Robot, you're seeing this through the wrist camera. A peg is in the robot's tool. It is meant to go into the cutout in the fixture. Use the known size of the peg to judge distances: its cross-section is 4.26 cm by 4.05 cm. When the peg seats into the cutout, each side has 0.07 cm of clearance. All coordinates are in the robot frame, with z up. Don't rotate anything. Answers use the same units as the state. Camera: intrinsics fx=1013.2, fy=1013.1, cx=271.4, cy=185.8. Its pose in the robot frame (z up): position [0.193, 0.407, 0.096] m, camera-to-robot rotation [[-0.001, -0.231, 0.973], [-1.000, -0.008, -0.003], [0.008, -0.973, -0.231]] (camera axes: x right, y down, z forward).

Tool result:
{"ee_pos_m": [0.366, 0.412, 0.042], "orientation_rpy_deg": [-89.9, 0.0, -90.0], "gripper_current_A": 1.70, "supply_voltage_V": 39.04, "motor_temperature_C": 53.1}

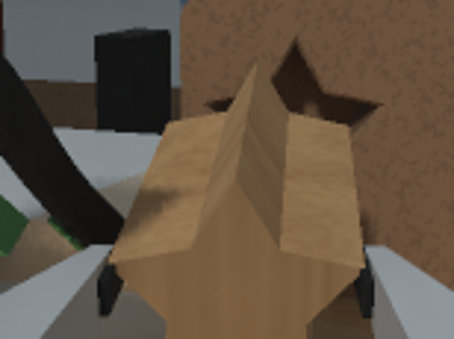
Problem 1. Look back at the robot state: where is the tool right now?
[0.366, 0.412, 0.042]

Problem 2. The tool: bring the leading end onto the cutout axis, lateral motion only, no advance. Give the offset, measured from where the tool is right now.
[0.000, -0.010, 0.000]

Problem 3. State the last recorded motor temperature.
53.1 C
